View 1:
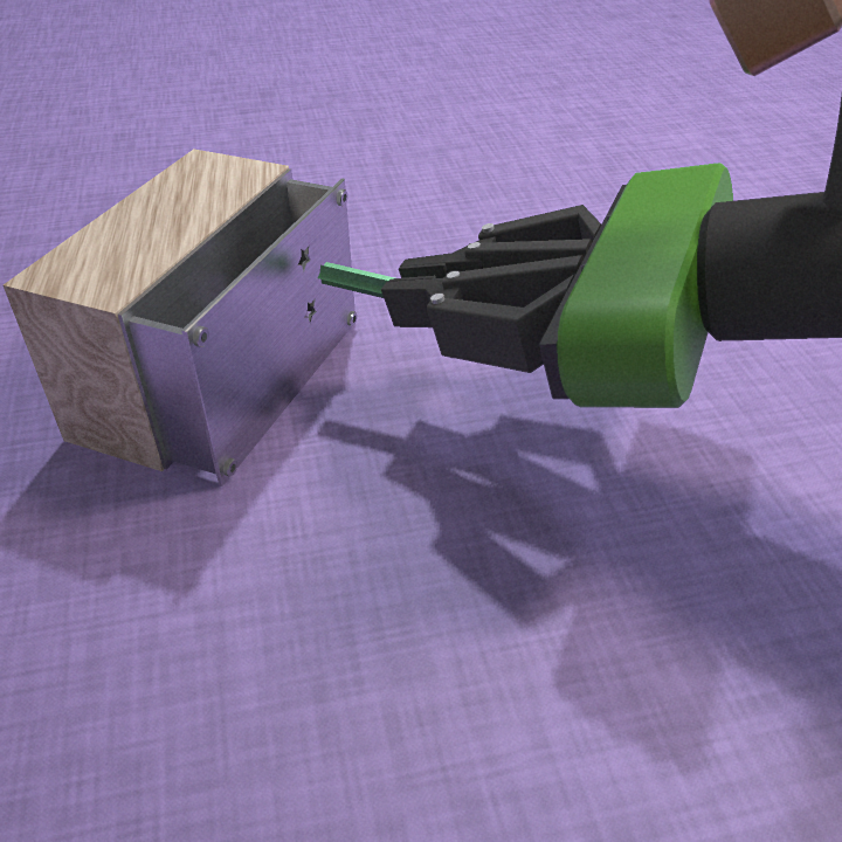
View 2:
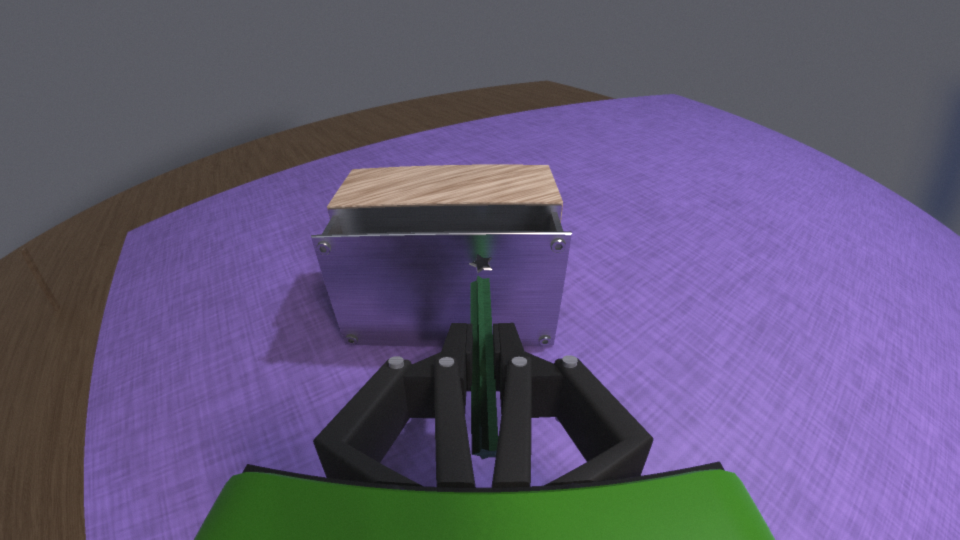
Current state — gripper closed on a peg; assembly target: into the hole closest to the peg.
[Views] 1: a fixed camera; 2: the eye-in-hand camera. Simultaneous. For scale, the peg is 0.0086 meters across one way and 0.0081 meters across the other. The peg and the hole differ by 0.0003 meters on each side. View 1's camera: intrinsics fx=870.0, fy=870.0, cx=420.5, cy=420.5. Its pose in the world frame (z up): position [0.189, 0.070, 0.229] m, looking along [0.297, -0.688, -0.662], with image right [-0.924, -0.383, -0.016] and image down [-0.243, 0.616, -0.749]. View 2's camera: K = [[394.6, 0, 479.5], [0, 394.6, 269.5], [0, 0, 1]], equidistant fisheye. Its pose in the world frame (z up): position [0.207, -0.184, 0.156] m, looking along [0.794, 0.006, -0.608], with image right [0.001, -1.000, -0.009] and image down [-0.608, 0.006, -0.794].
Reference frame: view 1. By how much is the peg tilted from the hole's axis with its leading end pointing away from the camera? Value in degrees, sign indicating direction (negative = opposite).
-2
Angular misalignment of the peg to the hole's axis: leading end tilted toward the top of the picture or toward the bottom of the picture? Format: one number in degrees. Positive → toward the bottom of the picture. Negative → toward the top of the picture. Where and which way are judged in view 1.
-1
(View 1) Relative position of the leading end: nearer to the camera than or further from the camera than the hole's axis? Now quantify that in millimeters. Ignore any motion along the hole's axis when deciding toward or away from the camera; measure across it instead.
Further, 2.3 mm
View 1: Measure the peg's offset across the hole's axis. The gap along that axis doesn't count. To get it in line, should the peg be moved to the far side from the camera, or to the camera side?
To the camera side, 2.3 mm.
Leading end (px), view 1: [322, 272]
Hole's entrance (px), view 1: [304, 258]
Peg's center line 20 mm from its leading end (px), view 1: [369, 283]
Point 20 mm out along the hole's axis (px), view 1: [351, 268]
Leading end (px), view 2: [480, 282]
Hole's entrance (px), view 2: [481, 263]
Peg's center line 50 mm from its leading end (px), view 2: [484, 379]
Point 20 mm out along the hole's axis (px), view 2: [481, 293]
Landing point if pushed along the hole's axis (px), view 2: [480, 272]
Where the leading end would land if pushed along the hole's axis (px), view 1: [305, 268]
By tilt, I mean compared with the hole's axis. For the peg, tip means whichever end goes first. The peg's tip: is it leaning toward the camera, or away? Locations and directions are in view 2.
toward
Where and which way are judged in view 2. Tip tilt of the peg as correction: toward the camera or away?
As correction, the tip should be tilted 2° away from the camera.
